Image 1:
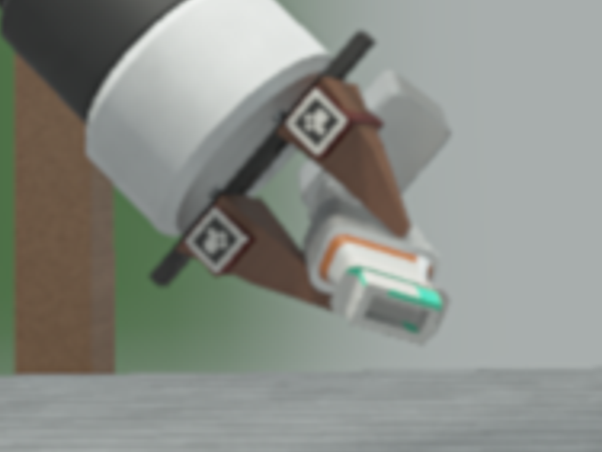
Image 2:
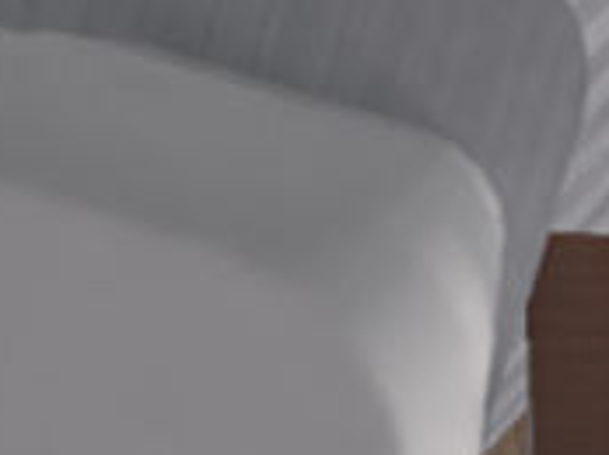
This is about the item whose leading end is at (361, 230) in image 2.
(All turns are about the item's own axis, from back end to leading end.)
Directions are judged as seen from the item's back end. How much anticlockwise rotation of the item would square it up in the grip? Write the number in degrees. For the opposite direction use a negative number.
18
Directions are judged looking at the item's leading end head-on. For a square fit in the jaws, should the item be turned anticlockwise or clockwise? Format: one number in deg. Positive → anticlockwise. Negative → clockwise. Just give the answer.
-18
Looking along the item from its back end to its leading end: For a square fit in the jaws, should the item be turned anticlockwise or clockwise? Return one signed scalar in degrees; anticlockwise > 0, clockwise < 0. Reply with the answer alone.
18
